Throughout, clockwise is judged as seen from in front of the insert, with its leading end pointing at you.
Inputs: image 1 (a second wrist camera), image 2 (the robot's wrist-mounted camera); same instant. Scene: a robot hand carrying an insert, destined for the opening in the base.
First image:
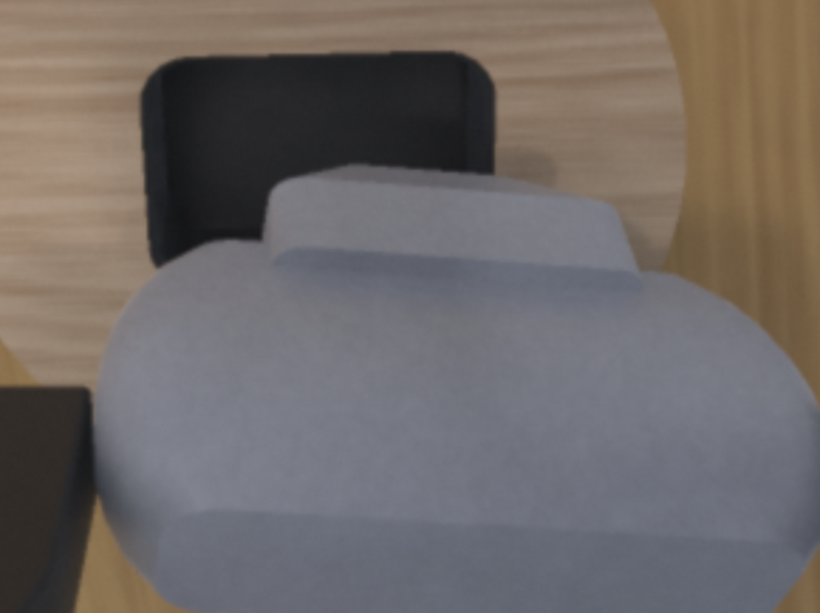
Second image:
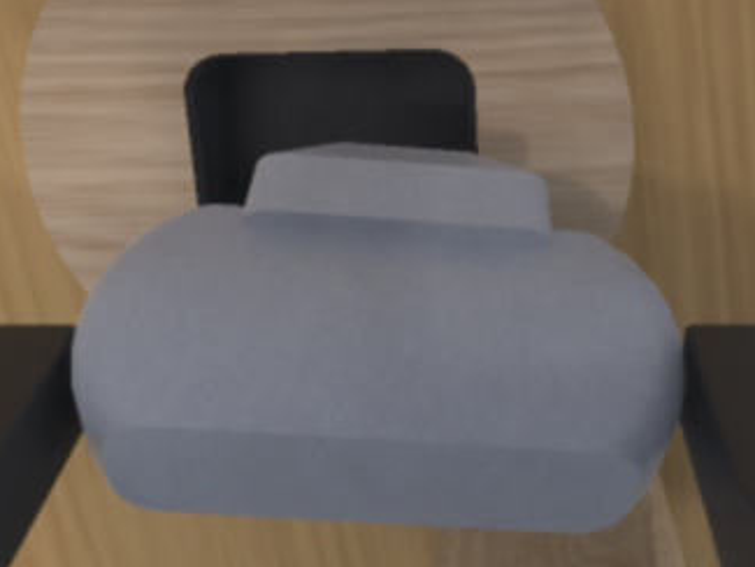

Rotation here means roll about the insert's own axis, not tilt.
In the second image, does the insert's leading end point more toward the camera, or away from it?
Away

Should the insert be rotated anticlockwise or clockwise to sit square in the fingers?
Clockwise

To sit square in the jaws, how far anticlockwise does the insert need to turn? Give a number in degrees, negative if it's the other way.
-6
